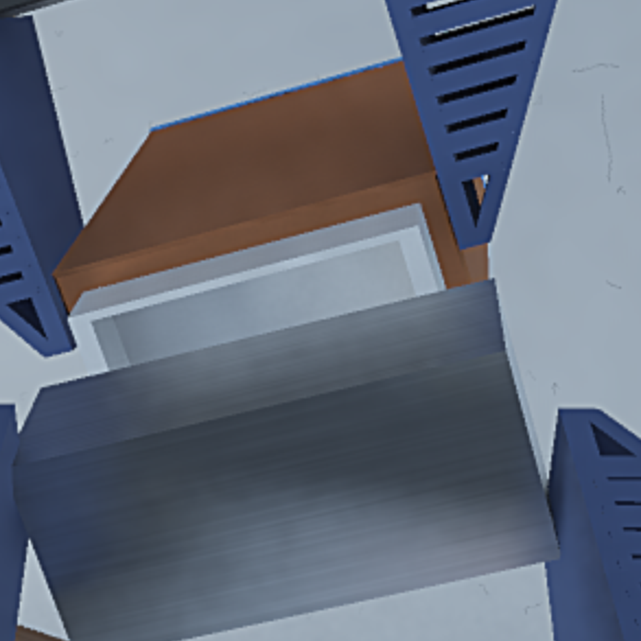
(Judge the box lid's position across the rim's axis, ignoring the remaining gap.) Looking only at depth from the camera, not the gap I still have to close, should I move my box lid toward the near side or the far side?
Toward the far side.

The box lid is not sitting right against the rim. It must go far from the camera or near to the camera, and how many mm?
Far from the camera, by 4.4 mm.

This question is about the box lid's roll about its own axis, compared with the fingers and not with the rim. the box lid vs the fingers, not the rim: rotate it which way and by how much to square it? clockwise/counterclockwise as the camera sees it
clockwise, 17°

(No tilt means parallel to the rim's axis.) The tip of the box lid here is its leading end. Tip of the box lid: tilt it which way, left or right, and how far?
3° to the right

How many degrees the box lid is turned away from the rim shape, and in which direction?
2° clockwise

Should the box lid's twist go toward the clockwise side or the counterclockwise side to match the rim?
counterclockwise

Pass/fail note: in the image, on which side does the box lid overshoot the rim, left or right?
Right

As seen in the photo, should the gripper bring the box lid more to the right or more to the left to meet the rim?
It should bring it more to the left.
